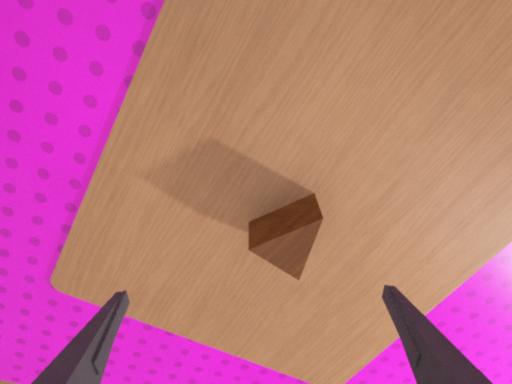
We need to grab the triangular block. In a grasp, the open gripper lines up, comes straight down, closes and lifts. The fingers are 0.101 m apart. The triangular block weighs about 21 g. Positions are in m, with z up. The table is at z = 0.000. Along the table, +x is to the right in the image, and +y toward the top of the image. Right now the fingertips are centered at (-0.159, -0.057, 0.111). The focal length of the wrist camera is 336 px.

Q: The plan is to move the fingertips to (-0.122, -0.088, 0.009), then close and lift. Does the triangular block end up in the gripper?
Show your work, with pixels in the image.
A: Open fingertips: (235, 219) and (377, 216)
Their height above the table: 0.009 m
Way in: clear.
The fingers overlap it by 0.024 m from their tips.
Width at the pads: 0.020 m
Once gripped, the pads press on it about 25° from head-on.
Weight: about 21 g
Center of mass: (287, 235), 0.010 m horizontally from the middle of where it's gripped
The pads can hold that.
Answer: Yes

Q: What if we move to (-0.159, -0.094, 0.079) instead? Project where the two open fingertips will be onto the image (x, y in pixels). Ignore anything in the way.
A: (160, 301) and (349, 297)

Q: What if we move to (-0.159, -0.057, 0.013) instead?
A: (176, 183) and (330, 180)
